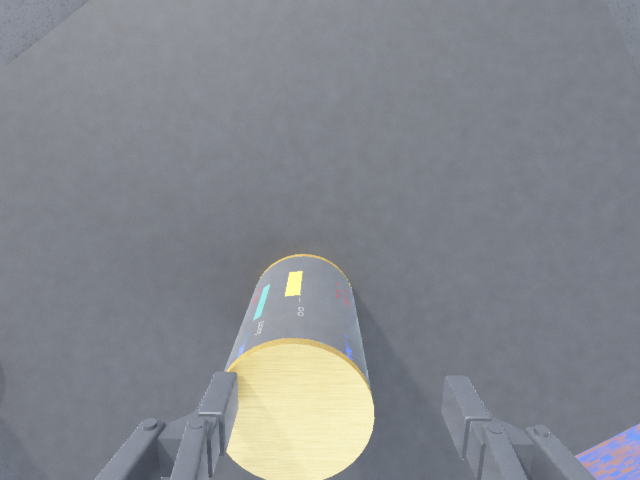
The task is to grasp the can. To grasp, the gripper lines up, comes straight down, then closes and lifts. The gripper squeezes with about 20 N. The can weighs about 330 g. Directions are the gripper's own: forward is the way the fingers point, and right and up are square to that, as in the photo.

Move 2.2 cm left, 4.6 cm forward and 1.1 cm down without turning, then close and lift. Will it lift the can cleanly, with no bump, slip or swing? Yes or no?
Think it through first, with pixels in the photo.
Open fingertips: (209, 356) and (372, 359)
Their height above the table: 7.9 cm
Way in: clear.
The fingers overlap it by 4.3 cm from their tips.
Width at the pads: 6.5 cm
Once gripped, the pads press on it head-on.
Weight: about 330 g
Center of mass: (299, 345), 0.3 cm horizontally from the middle of where it's gripped
The pads can hold that.
Answer: Yes

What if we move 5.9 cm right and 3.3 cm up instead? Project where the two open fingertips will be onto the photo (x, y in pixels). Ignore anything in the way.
(391, 317) and (604, 321)

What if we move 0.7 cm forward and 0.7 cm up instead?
(240, 367) and (439, 370)
